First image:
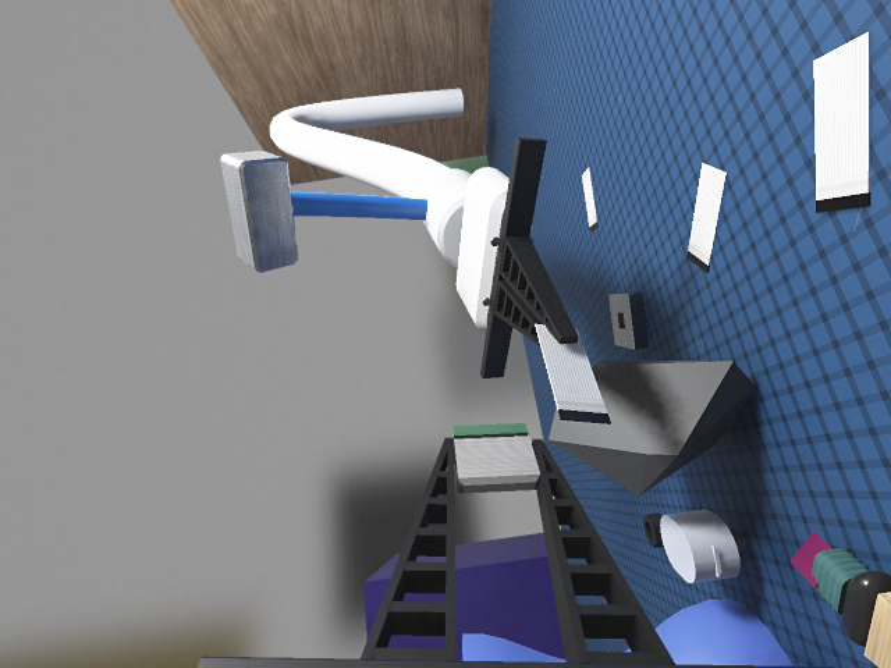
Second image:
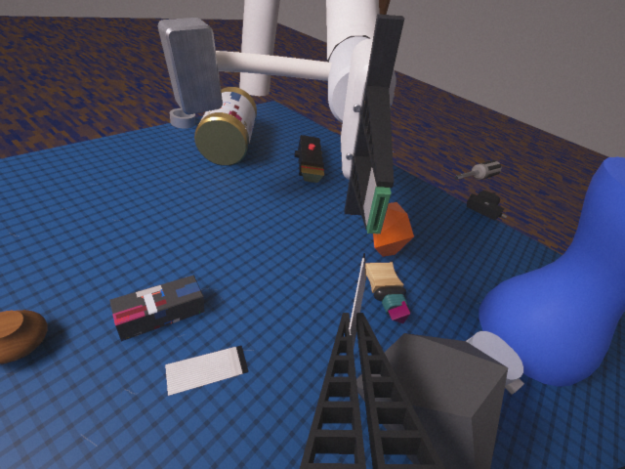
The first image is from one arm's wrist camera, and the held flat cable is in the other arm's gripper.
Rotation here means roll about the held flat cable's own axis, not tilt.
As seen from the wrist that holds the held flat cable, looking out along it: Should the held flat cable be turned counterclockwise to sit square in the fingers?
no

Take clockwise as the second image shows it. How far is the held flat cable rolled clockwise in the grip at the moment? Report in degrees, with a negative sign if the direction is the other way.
-7
